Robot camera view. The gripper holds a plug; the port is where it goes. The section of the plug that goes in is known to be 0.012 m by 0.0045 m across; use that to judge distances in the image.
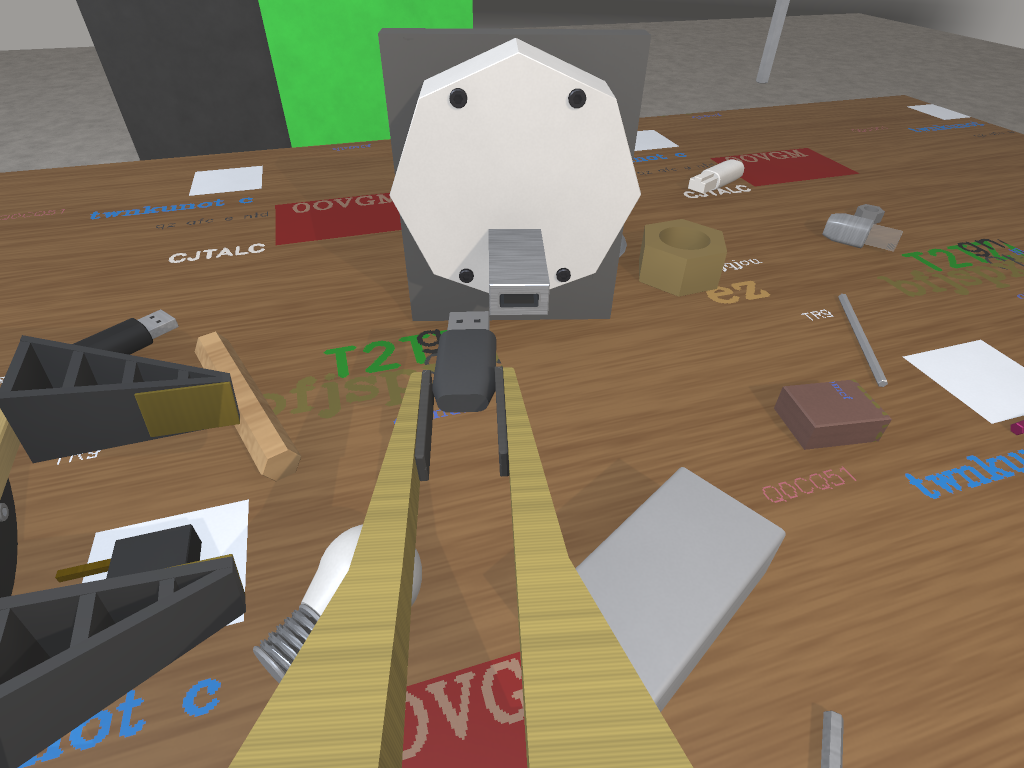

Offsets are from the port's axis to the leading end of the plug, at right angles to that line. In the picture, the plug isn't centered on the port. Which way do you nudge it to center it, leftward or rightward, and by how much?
Rightward, 15.7 mm
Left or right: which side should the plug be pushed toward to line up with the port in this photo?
right
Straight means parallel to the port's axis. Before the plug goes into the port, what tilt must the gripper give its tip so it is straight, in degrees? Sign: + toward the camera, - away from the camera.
+2°
